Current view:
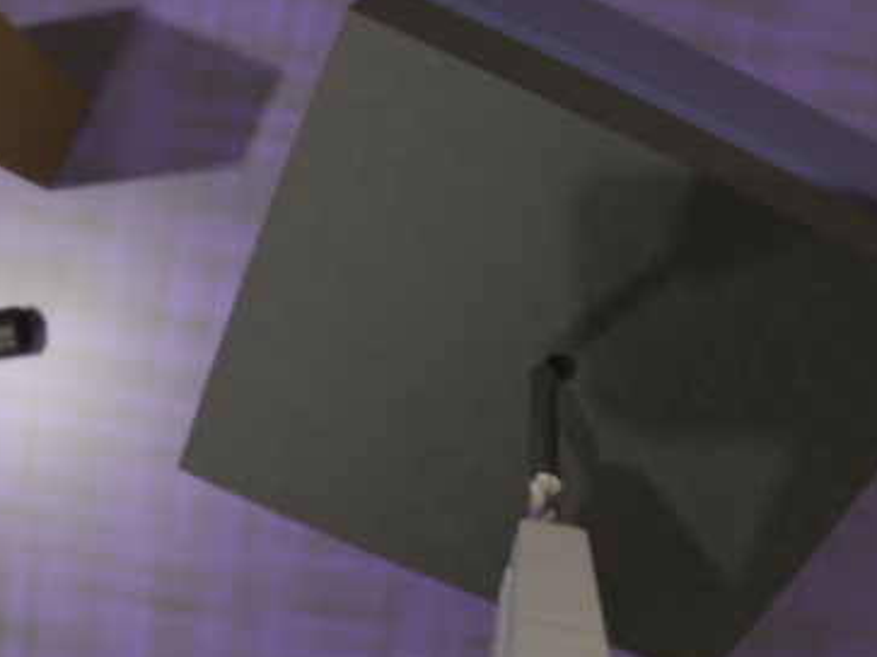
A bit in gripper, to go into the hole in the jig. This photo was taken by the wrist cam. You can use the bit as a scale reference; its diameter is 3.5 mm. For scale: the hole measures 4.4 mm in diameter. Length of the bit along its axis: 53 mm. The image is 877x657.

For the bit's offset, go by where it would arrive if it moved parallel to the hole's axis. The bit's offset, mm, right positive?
-2 mm
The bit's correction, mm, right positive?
2 mm
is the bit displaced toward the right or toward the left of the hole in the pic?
toward the left
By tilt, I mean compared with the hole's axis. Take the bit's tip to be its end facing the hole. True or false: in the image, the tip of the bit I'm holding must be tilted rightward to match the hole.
True
